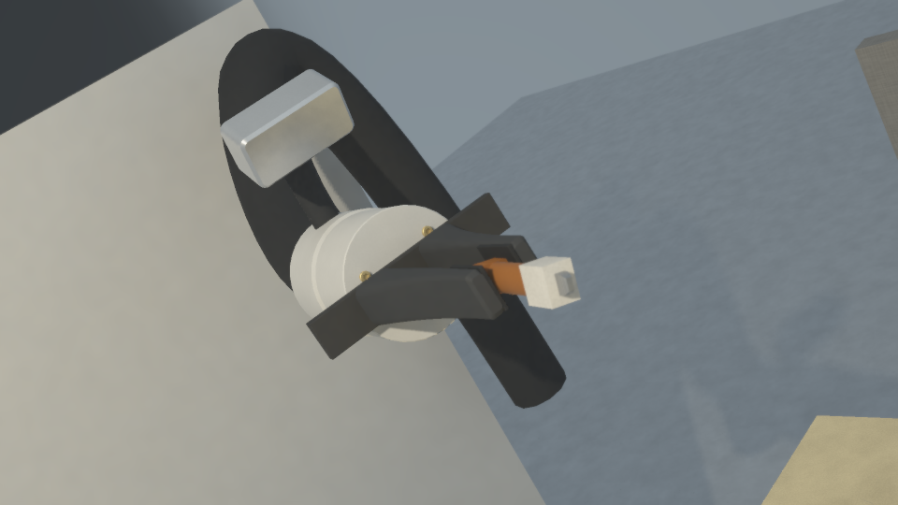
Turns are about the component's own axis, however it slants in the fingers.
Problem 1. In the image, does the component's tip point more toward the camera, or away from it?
Toward

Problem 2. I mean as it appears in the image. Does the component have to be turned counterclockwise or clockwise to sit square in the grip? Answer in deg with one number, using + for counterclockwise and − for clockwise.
18
